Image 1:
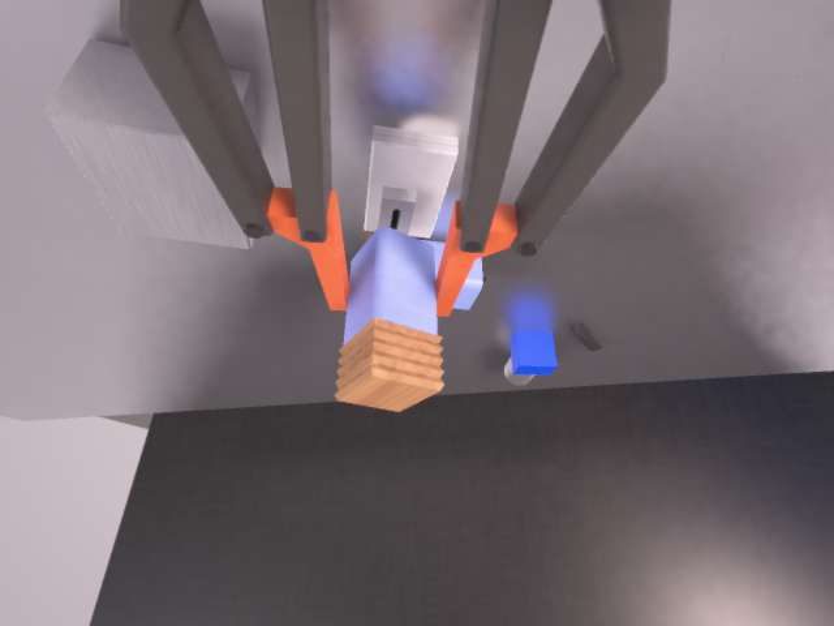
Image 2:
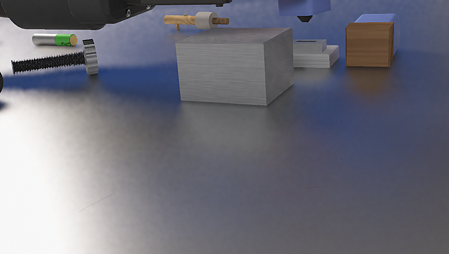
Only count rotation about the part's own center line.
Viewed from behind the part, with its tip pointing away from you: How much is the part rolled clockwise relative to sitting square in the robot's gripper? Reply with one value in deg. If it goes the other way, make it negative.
+27
